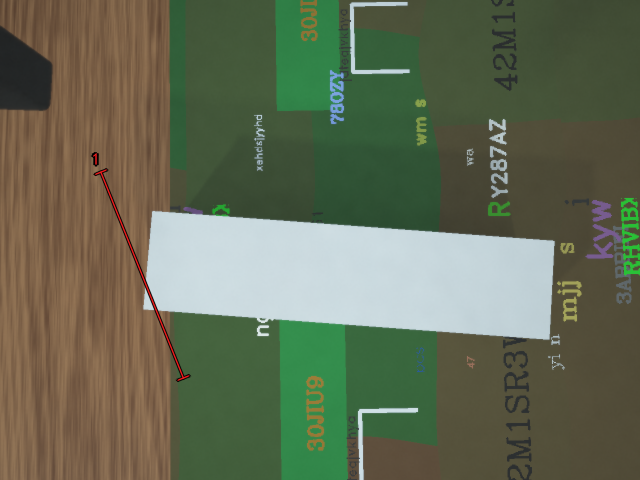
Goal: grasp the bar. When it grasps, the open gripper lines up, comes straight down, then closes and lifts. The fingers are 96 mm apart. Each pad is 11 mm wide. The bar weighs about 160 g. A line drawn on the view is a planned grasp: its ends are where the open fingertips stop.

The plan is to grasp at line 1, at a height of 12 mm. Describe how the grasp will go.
A finger catches its edge, and pushes it aside.
